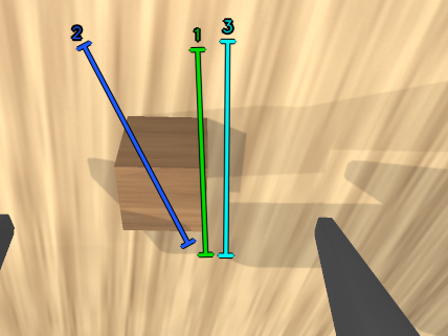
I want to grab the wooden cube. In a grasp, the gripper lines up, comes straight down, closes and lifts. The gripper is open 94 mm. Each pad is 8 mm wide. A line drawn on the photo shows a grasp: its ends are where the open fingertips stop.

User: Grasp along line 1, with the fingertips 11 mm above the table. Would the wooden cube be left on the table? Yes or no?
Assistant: No
